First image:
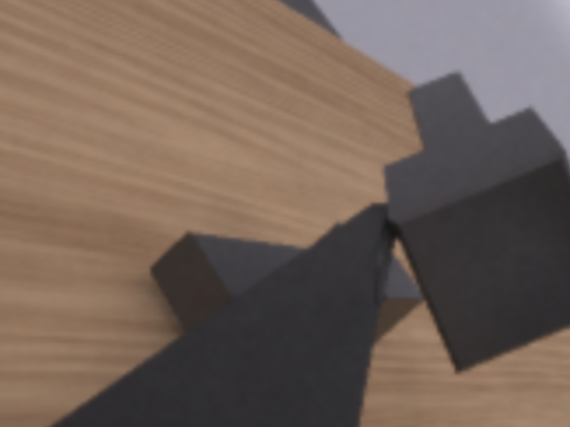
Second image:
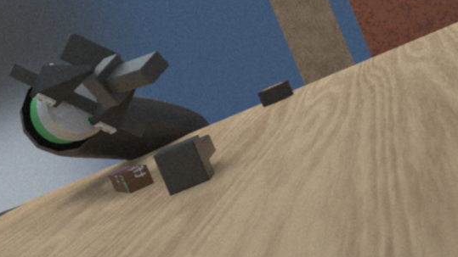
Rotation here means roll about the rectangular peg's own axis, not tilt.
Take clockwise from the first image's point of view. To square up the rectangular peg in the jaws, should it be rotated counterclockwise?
no
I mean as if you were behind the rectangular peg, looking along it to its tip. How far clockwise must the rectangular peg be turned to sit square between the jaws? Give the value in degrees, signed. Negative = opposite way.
+20
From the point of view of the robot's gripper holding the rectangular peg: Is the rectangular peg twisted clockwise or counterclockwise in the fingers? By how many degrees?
counterclockwise, 20°
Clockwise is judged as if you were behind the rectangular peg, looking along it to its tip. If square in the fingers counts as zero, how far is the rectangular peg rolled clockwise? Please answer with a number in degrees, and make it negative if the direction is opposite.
-20
